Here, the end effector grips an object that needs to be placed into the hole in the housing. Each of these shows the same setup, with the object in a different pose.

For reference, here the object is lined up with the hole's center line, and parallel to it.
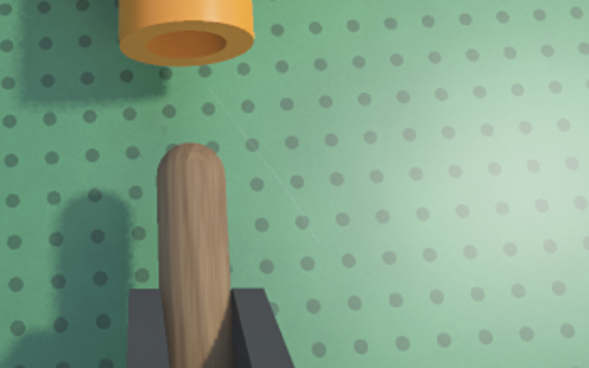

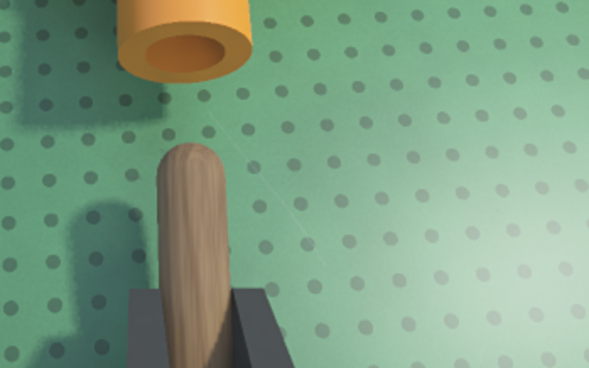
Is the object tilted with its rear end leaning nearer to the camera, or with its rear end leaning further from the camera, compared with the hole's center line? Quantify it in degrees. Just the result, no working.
further, 8 degrees
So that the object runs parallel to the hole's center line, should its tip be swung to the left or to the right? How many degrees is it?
left, 1 degree
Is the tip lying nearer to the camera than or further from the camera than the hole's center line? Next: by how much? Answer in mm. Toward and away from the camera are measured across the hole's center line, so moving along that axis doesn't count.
further, 3 mm
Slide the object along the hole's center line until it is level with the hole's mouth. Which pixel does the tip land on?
(185, 60)

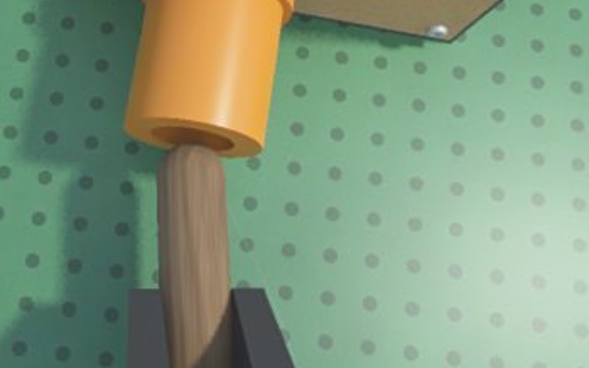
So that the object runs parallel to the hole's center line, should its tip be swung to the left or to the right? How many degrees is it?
right, 11 degrees
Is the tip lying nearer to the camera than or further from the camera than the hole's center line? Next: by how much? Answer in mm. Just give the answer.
further, 3 mm
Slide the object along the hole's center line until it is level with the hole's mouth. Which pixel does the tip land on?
(190, 141)
